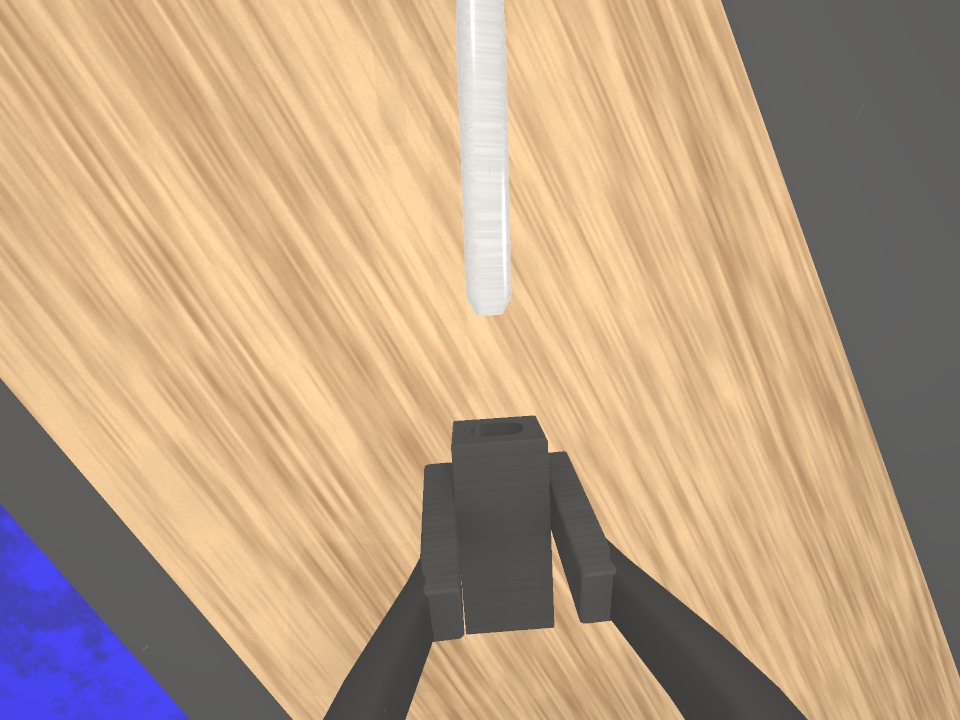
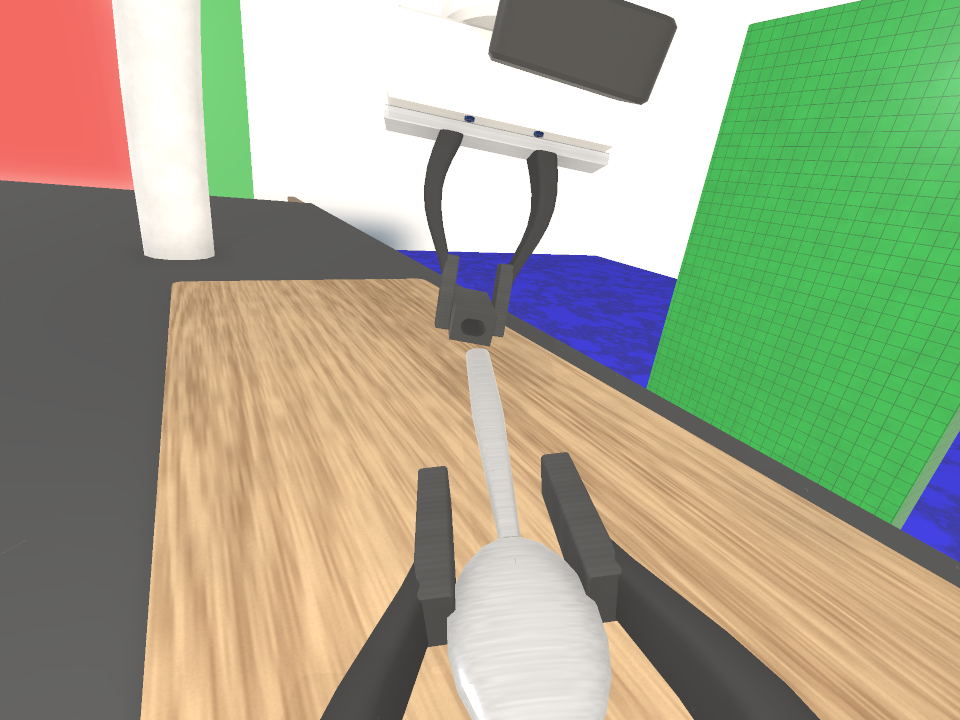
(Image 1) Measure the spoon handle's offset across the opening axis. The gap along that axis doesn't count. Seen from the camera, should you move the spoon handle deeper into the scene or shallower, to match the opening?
Shallower
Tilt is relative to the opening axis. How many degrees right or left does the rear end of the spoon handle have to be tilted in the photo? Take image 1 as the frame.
1.6° left.
